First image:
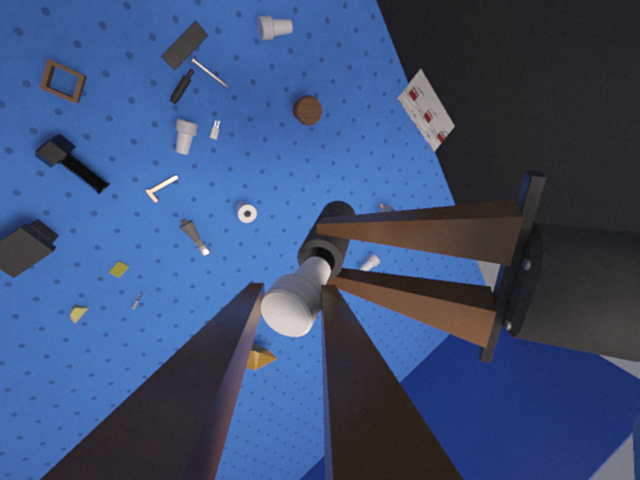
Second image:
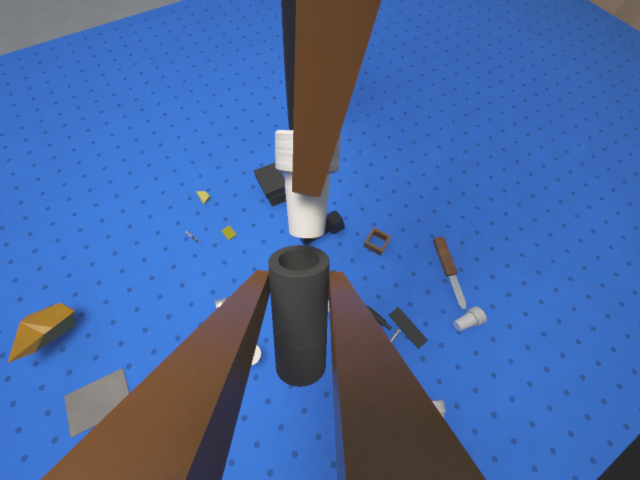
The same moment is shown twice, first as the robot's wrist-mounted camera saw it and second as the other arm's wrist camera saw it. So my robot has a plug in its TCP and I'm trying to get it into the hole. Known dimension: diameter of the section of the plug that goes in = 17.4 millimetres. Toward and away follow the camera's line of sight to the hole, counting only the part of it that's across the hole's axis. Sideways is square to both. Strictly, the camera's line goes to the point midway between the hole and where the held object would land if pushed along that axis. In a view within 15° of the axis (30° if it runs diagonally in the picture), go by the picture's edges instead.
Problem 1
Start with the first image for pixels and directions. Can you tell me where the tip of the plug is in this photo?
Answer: [317, 268]
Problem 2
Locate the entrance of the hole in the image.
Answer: [319, 260]
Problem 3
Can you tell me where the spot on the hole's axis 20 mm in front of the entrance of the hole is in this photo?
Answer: [311, 280]
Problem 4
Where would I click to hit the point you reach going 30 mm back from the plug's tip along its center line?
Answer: [293, 302]
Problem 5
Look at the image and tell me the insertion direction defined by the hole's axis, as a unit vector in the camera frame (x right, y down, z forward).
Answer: [0.22, -0.44, 0.87]
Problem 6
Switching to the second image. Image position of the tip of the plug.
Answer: [306, 232]
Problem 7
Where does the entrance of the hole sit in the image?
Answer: [299, 259]
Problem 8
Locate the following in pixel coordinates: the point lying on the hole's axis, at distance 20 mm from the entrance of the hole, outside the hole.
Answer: [298, 217]
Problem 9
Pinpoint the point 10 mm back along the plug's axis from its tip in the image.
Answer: [307, 208]
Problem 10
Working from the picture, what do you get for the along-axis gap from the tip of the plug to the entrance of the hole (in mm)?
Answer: 14 mm
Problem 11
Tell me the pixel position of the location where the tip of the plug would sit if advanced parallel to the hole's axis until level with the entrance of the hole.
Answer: [306, 261]
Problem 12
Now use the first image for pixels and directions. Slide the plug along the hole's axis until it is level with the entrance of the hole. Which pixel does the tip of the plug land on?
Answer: [323, 255]
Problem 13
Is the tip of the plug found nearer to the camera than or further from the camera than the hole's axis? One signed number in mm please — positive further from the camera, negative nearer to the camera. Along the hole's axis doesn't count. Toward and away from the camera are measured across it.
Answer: -4
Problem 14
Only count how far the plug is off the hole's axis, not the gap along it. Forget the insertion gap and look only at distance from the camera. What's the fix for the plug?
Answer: Move it away from the camera.
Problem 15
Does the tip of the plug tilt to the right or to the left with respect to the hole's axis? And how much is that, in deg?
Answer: Right, 7°
